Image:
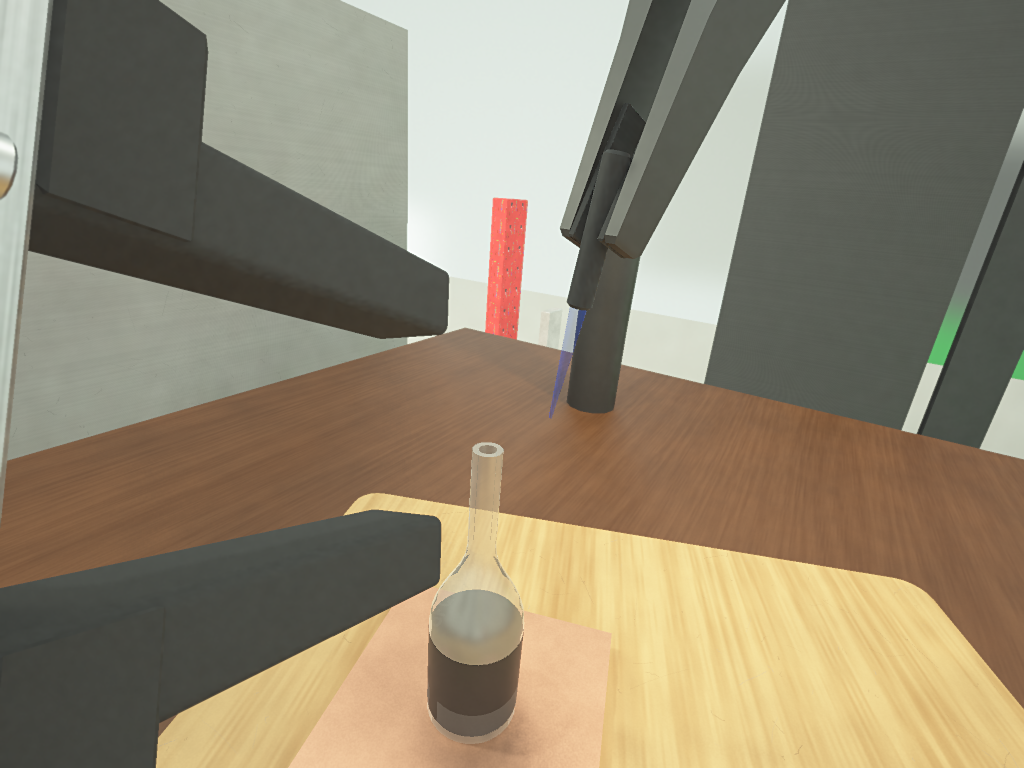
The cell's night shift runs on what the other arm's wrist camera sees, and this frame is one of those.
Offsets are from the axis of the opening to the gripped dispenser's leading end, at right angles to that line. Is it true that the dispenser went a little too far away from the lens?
Yes
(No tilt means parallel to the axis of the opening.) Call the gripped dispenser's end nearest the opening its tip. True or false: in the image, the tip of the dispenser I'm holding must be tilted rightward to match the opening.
True
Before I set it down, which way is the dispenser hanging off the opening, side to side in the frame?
Right
